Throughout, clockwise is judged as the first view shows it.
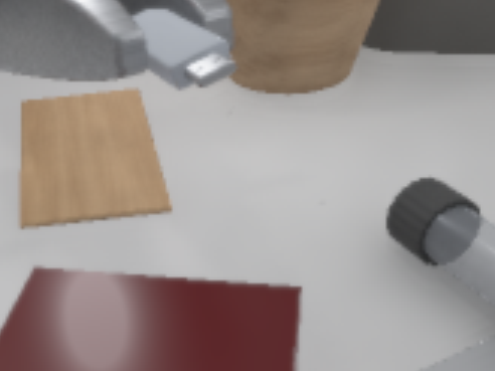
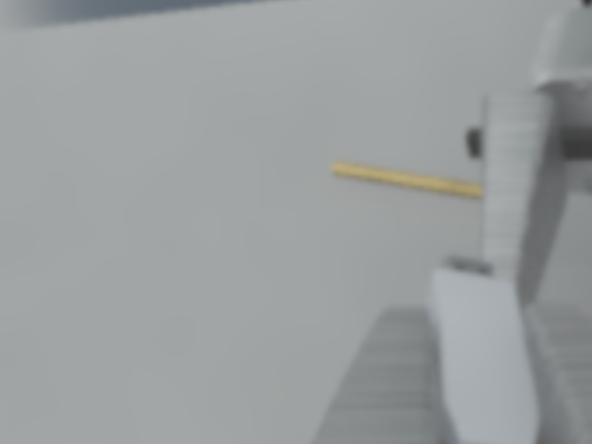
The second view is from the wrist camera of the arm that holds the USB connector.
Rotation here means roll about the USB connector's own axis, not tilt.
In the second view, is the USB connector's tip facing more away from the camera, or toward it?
away
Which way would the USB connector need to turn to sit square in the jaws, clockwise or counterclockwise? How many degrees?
clockwise, 14 degrees
